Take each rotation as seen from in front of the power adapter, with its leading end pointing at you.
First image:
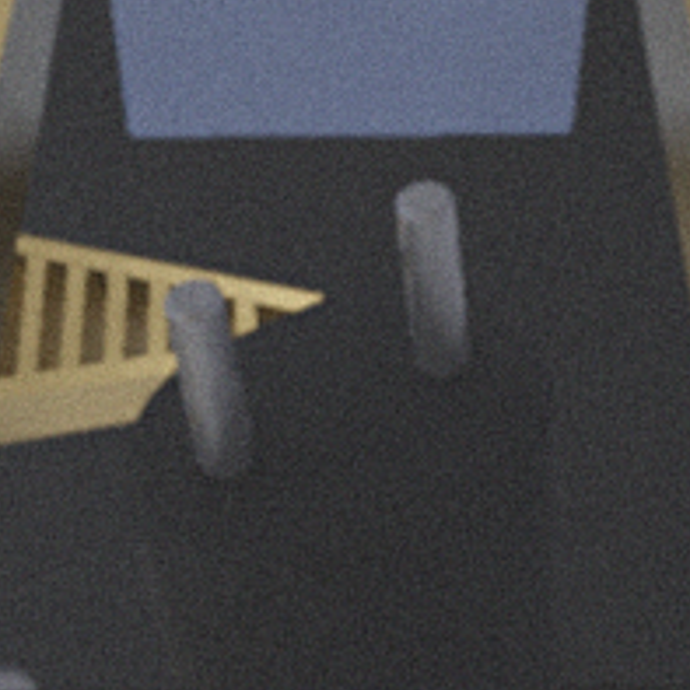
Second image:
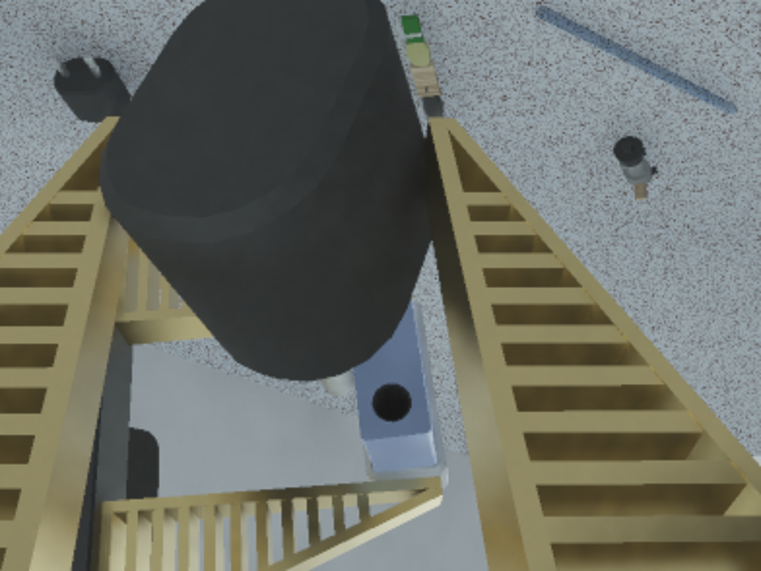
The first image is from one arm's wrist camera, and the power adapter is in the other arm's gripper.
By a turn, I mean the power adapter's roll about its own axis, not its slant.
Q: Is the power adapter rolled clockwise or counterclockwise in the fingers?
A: counterclockwise
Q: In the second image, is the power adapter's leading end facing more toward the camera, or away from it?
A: away
